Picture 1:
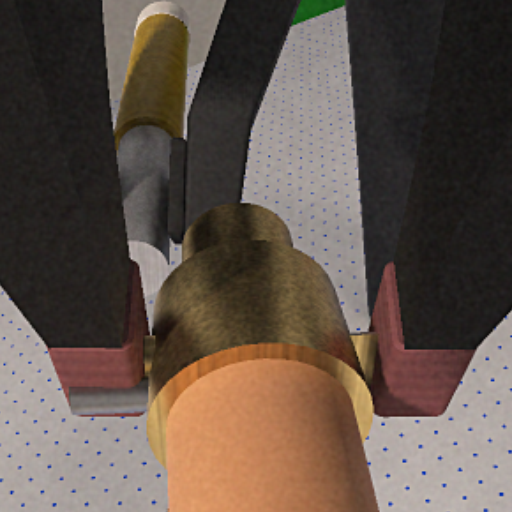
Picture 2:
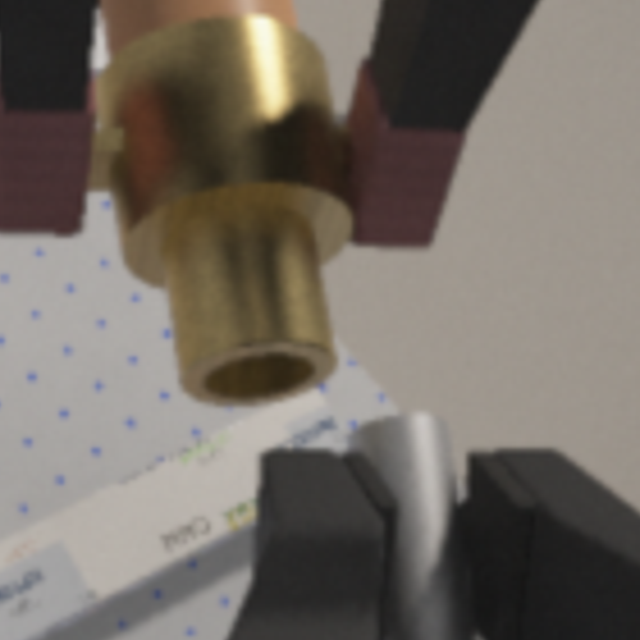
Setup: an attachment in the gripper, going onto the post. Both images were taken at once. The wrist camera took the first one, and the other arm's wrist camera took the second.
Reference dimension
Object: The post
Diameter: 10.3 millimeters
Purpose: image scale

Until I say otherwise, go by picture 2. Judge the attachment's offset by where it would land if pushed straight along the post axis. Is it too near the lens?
Yes
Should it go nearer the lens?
No
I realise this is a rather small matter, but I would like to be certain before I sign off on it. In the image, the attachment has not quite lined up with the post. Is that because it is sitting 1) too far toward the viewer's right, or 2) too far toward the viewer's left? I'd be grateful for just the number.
2
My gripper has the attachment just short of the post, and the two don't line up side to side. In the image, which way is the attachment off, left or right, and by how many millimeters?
Left, 12.4 mm
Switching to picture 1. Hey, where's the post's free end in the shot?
(133, 270)
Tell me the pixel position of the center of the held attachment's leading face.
(237, 248)
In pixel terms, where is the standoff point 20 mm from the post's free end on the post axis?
(123, 367)
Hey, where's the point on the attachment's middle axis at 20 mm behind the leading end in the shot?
(250, 347)
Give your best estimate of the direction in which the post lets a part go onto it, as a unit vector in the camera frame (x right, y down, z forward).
[-0.08, -0.65, 0.76]
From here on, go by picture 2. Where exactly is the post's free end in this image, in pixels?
(397, 434)
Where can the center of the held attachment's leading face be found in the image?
(259, 376)
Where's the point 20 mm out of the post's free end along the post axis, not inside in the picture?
(370, 253)
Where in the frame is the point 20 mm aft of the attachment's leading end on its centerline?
(229, 191)
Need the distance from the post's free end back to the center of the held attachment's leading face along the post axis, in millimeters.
3.5 mm
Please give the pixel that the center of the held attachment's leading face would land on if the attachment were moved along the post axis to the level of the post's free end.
(263, 411)
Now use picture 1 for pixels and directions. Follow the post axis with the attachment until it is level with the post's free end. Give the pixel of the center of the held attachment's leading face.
(236, 233)
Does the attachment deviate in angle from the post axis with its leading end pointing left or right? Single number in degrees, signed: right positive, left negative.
-2
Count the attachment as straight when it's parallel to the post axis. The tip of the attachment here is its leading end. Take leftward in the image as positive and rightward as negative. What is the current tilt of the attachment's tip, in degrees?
2°
